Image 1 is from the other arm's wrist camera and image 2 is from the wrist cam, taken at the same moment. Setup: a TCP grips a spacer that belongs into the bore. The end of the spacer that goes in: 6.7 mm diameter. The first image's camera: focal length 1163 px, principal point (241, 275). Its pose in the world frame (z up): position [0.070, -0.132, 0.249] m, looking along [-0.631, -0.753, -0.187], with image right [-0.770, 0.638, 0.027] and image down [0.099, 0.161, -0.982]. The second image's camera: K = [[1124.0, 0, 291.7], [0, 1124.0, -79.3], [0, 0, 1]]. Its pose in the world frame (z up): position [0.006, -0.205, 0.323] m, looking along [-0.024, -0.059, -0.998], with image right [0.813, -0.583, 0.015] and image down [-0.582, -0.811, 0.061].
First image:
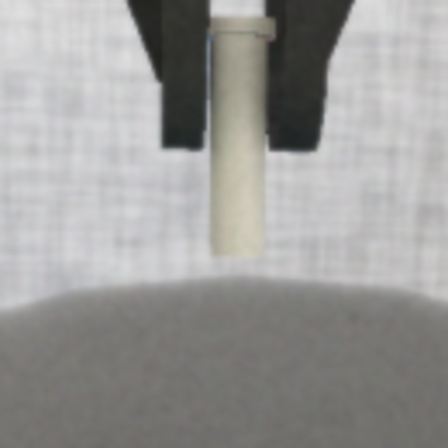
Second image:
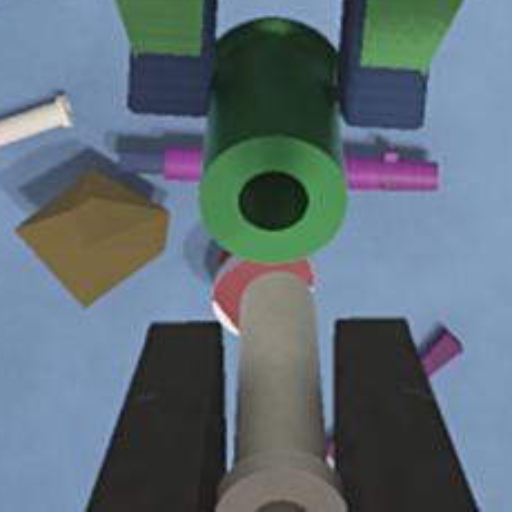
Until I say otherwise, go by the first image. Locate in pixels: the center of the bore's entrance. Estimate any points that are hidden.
(241, 353)
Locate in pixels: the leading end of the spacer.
(236, 256)
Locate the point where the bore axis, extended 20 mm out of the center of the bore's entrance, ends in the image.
(241, 185)
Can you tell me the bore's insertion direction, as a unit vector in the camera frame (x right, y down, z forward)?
[0.00, 0.99, -0.10]
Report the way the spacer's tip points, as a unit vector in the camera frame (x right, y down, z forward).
[-0.01, 1.00, 0.07]
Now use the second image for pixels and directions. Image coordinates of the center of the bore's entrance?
(273, 201)
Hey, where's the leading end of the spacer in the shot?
(278, 306)
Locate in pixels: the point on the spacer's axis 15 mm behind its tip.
(279, 408)
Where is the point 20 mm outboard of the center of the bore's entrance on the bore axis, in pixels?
(274, 343)
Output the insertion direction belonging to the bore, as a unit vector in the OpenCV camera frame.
[-0.02, -0.35, 0.94]
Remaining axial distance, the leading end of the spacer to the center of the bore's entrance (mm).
12 mm
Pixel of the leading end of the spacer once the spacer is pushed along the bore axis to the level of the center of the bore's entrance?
(277, 226)
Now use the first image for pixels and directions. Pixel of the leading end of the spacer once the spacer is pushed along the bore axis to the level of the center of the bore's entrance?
(236, 354)
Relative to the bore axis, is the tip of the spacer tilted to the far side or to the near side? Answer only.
far side
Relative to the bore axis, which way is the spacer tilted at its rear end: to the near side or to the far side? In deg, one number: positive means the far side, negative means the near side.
-9.7
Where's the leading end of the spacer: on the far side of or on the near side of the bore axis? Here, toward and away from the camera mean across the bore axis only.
far side
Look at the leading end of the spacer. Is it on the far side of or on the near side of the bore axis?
far side
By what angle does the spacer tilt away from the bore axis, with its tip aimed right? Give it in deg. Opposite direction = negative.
-0.8
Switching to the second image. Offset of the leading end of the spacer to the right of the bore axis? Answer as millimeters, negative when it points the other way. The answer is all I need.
0
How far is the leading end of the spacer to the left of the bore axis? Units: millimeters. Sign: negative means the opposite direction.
0
